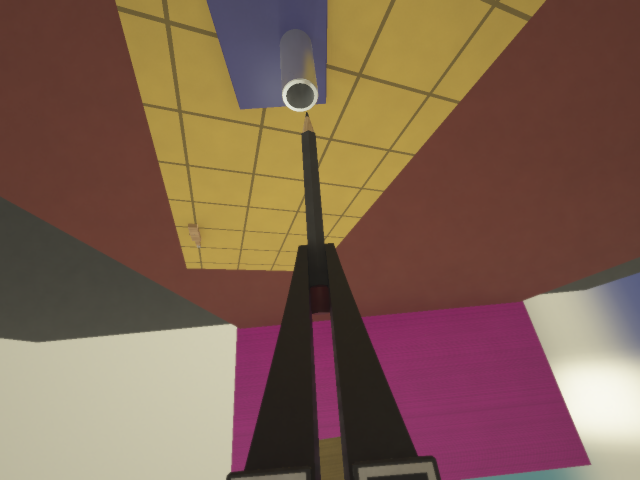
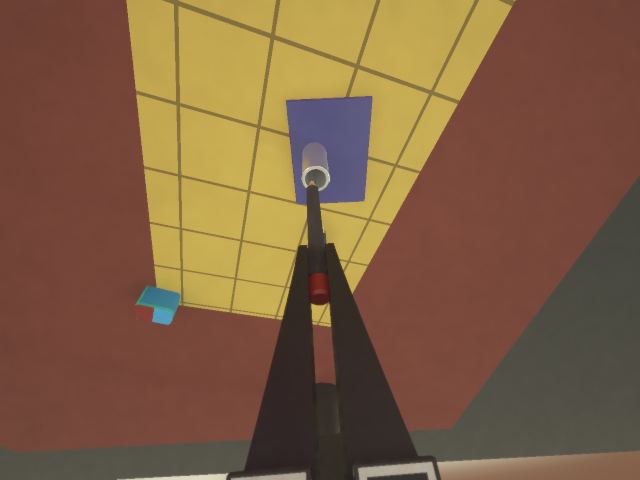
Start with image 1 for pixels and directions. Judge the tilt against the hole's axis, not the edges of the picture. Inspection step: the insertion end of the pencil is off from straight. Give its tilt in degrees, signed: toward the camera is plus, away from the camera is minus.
3°

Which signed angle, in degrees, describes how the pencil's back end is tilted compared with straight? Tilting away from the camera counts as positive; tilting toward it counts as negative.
+3°

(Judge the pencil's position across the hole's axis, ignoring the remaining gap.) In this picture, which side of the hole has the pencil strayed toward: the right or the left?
It has strayed toward the right.

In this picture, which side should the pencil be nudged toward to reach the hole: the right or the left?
It should be nudged toward the left.

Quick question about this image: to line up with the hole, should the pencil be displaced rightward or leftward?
It should be displaced leftward.

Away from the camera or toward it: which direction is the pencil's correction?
Toward the camera.

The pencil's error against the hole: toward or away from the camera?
Away
